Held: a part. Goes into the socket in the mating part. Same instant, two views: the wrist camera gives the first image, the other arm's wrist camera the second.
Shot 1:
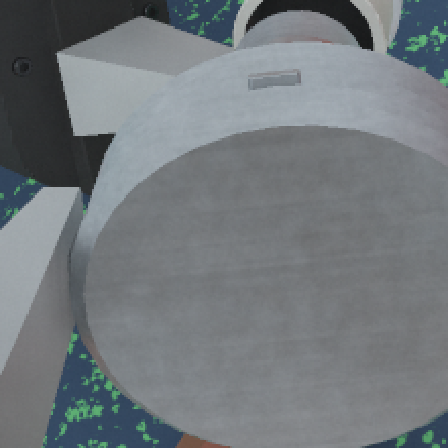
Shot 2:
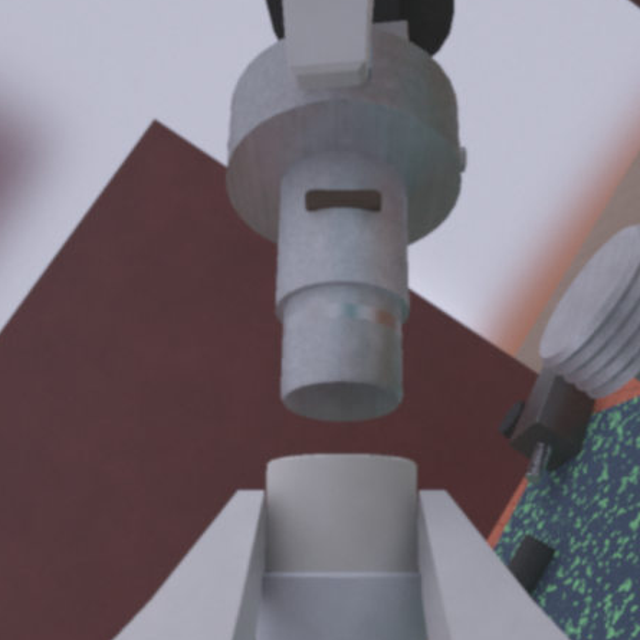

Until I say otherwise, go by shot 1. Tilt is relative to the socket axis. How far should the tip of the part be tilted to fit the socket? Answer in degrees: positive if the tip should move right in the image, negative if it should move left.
+8°

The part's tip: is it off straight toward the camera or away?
Away, by 3°.

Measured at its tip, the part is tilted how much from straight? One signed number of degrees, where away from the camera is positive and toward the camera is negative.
+3°
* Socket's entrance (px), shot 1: [308, 46]
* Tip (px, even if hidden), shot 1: [298, 72]
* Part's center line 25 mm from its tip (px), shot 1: [299, 133]
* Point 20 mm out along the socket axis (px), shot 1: [292, 89]
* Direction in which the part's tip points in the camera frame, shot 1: [0.01, -0.40, 0.92]
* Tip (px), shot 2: [341, 402]
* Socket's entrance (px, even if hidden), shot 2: [341, 464]
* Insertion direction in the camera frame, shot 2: [0.00, 0.98, -0.19]
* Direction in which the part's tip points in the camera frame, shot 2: [-0.01, 0.94, -0.33]
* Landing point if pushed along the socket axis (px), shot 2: [341, 464]
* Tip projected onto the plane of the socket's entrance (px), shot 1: [308, 46]
